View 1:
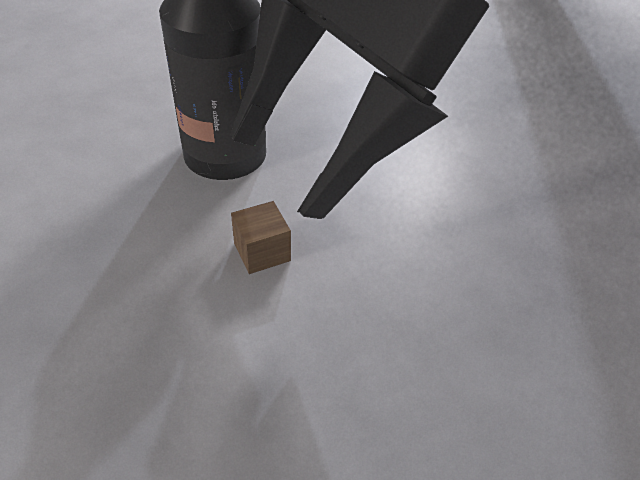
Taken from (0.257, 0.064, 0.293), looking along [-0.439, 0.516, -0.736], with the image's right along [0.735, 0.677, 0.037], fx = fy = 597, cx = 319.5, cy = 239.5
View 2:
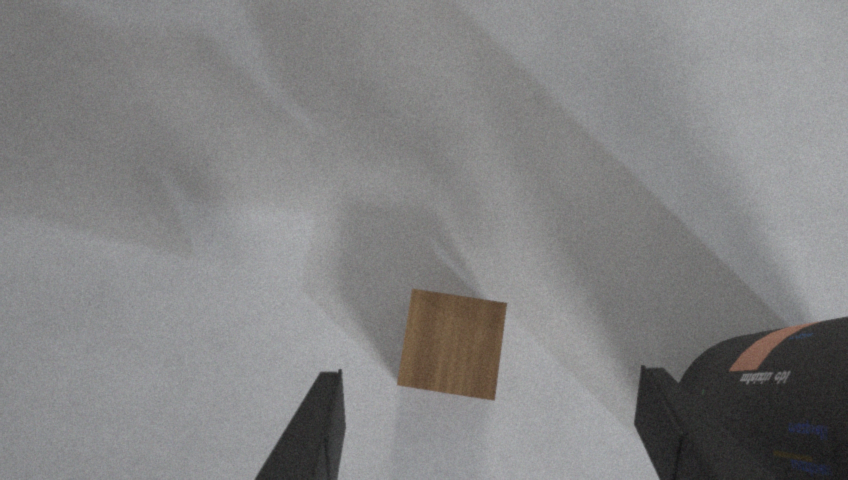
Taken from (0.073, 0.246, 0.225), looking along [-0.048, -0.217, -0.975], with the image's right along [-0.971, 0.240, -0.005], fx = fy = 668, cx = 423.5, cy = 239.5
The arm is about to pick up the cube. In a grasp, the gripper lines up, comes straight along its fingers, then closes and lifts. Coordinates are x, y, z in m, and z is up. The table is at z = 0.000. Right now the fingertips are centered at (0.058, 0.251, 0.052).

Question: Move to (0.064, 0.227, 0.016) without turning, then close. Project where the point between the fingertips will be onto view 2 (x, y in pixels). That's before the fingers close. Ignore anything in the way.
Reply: (441, 323)

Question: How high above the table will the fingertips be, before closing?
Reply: 0.016 m

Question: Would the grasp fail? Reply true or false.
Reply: false

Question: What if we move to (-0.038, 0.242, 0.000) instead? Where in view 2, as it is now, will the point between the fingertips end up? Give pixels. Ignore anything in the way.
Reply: (744, 299)

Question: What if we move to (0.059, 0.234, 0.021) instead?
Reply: (463, 338)

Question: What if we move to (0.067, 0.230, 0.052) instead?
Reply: (435, 321)

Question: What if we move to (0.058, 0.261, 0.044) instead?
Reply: (497, 434)
